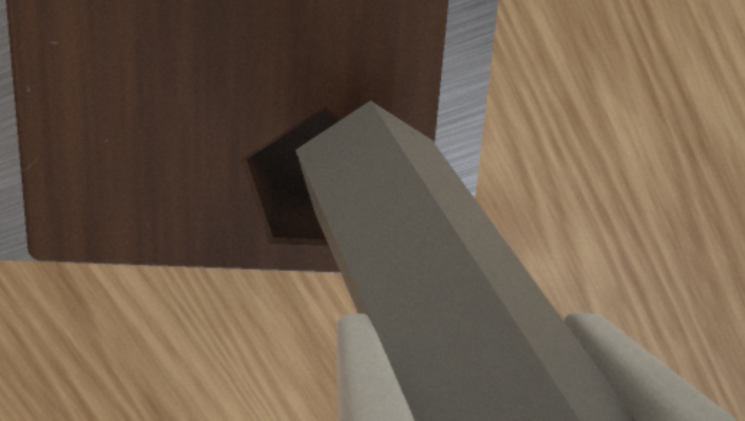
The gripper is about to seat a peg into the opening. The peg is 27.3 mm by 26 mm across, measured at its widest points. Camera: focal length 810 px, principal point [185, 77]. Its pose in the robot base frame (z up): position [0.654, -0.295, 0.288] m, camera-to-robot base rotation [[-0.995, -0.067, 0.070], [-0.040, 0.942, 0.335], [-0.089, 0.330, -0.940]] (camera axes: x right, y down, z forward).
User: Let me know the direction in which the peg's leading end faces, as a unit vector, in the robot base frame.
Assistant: [0.22, -0.15, -0.96]
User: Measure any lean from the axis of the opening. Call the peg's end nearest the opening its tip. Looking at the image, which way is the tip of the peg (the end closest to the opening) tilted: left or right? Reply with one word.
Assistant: left
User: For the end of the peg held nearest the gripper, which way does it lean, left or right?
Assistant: right
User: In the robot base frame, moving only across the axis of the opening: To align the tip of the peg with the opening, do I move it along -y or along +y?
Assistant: +y
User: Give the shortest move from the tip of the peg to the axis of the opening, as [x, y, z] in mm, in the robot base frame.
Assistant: [6.3, 10.6, 0.0]
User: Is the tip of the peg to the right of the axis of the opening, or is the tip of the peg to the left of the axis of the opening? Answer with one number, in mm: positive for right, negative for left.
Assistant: 9
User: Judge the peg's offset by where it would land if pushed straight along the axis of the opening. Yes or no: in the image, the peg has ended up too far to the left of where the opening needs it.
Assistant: No
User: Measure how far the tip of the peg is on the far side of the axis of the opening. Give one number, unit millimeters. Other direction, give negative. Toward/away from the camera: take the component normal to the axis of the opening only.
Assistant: -8
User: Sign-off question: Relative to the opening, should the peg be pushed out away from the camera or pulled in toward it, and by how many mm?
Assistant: Out away from the camera, 8 mm
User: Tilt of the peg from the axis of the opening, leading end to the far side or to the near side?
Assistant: near side
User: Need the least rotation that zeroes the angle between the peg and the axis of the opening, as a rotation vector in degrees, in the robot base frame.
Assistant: [9, 13, 0]
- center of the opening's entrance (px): [321, 185]
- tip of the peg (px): [362, 164]
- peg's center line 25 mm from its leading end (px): [409, 247]
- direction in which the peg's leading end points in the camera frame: [-0.13, -0.47, 0.87]
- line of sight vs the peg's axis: 39°
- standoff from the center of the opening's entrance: 11 mm
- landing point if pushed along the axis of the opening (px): [356, 142]
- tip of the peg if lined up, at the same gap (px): [324, 209]
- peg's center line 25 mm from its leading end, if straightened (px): [379, 228]
